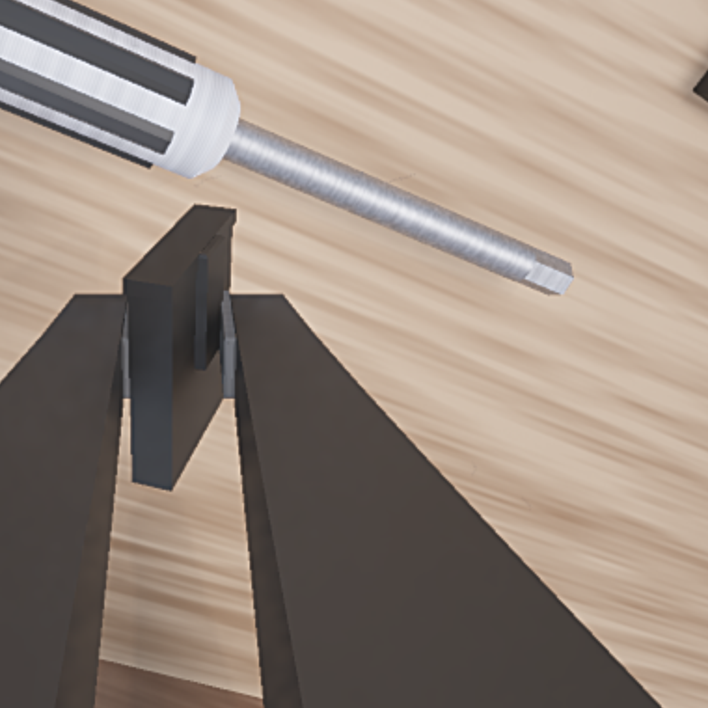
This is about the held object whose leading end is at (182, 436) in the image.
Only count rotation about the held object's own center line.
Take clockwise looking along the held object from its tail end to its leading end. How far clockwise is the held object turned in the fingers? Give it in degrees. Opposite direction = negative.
19.6
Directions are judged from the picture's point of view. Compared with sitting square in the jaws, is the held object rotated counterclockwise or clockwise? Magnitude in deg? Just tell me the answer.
19.6 degrees clockwise
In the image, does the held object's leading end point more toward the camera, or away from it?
Away
